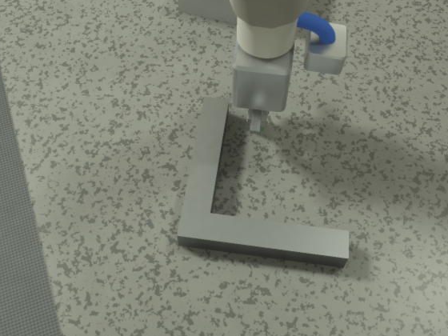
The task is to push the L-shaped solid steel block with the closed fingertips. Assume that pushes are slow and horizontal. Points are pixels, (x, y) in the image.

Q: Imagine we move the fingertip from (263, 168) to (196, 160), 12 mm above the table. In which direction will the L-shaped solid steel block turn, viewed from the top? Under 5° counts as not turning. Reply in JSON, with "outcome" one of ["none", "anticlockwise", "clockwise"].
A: {"outcome": "anticlockwise"}
